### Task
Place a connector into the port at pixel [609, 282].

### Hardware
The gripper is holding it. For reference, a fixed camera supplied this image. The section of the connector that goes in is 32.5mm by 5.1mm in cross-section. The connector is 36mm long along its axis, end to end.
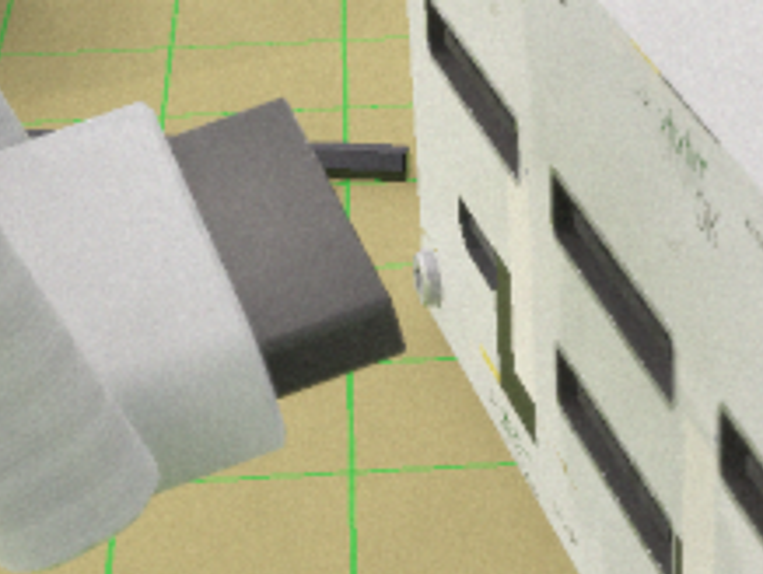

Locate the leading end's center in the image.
(343, 218)

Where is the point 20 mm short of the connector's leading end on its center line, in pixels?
(94, 307)

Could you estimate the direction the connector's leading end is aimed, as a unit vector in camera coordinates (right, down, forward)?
[0.93, -0.36, 0.09]

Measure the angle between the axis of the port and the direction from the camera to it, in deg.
75°

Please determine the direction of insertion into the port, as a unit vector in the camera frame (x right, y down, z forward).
[0.96, -0.19, 0.22]

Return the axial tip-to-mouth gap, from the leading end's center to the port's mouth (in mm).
22.0 mm

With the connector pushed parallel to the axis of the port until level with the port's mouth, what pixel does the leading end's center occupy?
(620, 178)

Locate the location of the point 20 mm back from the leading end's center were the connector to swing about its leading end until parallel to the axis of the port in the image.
(80, 255)

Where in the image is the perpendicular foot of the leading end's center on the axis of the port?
(344, 322)

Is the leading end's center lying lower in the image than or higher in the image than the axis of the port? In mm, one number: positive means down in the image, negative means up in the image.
-7.8

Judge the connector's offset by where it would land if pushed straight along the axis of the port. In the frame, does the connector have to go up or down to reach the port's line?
It has to go down in the frame.

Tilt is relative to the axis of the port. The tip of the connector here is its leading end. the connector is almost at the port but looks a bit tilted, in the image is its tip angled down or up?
its tip is angled up.

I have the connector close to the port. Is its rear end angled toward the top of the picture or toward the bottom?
Bottom

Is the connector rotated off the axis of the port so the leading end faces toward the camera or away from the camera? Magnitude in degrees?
toward, 5°

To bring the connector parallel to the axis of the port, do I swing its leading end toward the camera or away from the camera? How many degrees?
away, 5°

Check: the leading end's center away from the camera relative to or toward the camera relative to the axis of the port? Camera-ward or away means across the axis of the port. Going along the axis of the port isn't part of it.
toward

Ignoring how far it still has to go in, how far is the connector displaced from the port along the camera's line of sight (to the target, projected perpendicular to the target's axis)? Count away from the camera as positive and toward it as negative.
-7.4 mm

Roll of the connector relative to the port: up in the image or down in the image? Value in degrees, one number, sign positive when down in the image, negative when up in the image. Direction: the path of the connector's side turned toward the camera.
6

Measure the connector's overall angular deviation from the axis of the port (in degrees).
12°
